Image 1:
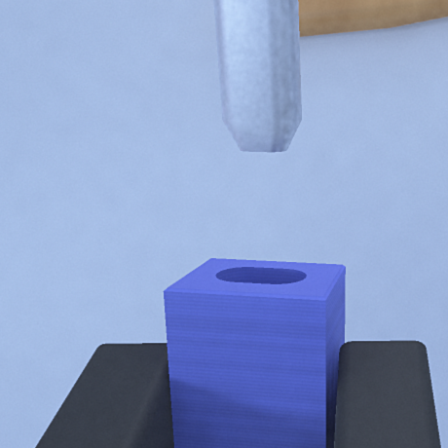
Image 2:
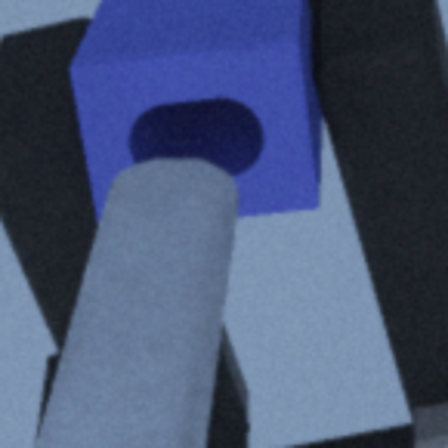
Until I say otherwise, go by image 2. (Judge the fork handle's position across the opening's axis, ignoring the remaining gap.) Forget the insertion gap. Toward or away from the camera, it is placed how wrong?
Too much toward the camera
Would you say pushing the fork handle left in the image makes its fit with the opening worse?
Yes
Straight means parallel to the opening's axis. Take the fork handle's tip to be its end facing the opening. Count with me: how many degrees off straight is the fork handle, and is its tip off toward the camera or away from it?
3.4 degrees, toward the camera.
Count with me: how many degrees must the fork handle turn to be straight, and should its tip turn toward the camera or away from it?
3.4 degrees, away from the camera.
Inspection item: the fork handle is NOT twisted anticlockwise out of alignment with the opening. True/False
True
